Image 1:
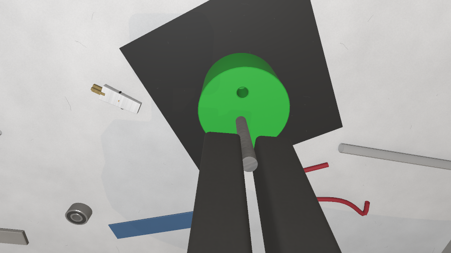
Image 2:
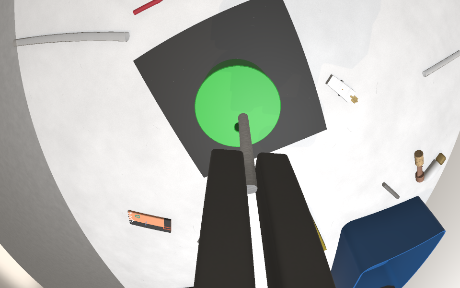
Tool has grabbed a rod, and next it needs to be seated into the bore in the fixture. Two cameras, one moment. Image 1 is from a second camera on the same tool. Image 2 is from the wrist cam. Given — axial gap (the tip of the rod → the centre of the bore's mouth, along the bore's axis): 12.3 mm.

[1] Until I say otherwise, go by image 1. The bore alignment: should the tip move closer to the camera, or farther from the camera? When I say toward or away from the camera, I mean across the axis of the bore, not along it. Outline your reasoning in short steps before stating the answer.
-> Image 1: tip at [240, 121], bore at [242, 92]
Image 2: tip at [243, 117], bore at [239, 127]
Let g be the gap along the axis, d the offset away from image 1's camera, and s the offset to the right in image 1
s ≈ -3.3 mm
In image 1 it looks 14.9 mm out along the axis: 0.36 g + 0.93 d + 0.03 s = 14.9
In image 2 it looks -5.4 mm out along the axis: 0.41 g - 0.91 d + 0.06 s = -5.4
Solving: g = 12.4 mm, d = 11.3 mm
Answer: Closer
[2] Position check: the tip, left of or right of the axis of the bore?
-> Left
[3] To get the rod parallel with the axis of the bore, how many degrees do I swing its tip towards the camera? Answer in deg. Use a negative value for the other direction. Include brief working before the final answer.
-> If it were straight, the rod would be seen about 28° from end-on
It's seen about 17° from end-on
Its tail end leans 28 - 17 = 11° closer to the camera, so its tip points farther from the camera
Answer: 11
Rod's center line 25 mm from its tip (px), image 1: [243, 137]
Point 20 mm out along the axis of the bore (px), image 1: [245, 107]
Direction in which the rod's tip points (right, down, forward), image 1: [0.01, -0.31, 0.95]
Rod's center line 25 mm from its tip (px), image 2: [246, 145]
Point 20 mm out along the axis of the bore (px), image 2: [240, 141]
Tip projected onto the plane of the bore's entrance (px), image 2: [242, 110]
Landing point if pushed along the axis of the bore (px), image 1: [239, 111]
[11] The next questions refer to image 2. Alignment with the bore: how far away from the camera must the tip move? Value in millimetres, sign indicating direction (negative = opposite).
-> 11.4
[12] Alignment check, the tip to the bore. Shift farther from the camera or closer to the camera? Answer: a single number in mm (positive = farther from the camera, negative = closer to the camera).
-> 11.4
